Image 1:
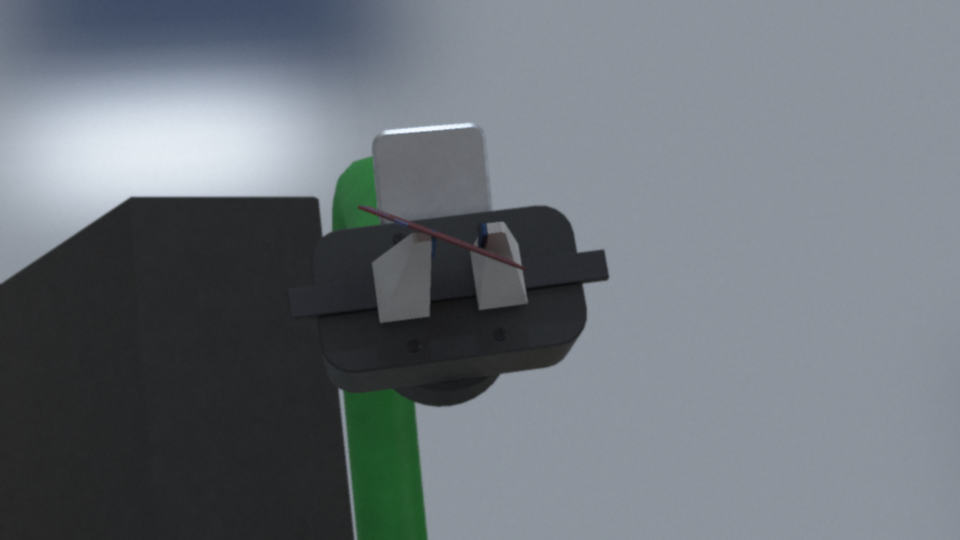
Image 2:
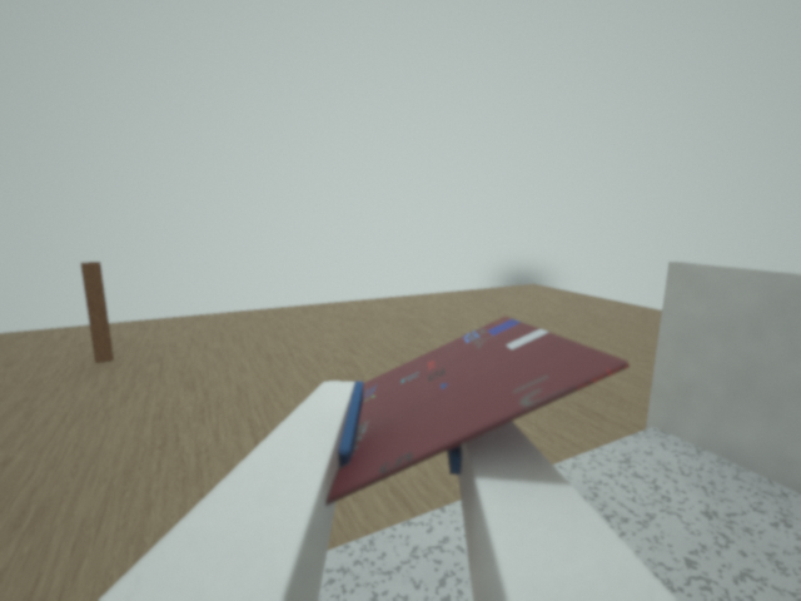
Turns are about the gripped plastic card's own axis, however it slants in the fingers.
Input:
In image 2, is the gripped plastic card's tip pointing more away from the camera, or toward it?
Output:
Away
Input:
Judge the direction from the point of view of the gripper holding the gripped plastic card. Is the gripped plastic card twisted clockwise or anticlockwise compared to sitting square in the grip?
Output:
Anticlockwise
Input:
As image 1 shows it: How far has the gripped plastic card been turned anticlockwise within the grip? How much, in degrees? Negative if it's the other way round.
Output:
-28
